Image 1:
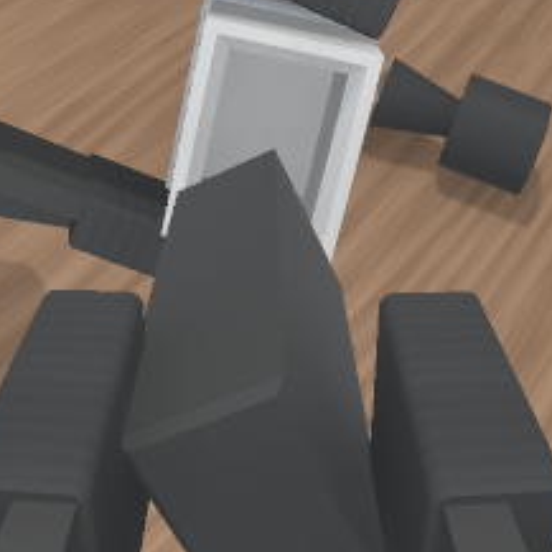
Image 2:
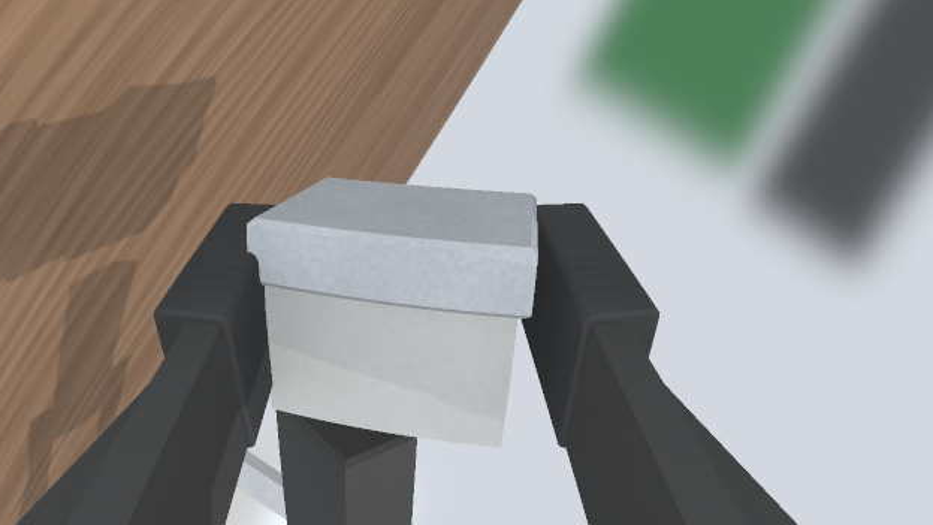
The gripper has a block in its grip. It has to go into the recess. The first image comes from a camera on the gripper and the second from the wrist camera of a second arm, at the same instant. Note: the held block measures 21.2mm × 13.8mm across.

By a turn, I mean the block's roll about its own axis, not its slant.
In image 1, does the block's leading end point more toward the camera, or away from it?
Away
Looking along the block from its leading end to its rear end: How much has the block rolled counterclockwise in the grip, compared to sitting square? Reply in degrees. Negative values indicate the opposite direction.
-25
